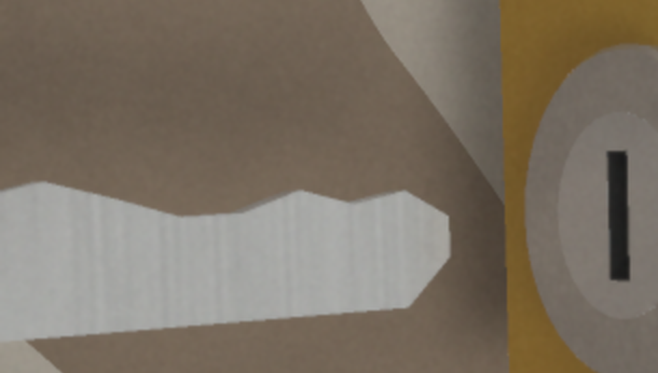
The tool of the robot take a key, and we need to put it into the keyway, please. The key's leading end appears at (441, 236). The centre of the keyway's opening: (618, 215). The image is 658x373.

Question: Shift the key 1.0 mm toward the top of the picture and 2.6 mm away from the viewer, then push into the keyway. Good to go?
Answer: No. That move goes the wrong way. Move the key 1.0 mm toward the top of the picture and 2.6 mm toward the viewer. Then push it straight in.
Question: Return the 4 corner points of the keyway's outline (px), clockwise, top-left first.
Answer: (607, 151), (627, 150), (630, 281), (610, 280)
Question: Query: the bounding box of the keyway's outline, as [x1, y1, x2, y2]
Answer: [607, 150, 630, 281]
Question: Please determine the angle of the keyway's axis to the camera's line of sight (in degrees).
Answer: 53
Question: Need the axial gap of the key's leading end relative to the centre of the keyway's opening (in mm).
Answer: 12.4
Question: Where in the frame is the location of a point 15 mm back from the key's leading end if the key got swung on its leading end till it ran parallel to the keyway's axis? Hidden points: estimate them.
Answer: (202, 245)
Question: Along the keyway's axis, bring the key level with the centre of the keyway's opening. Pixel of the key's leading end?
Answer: (597, 230)
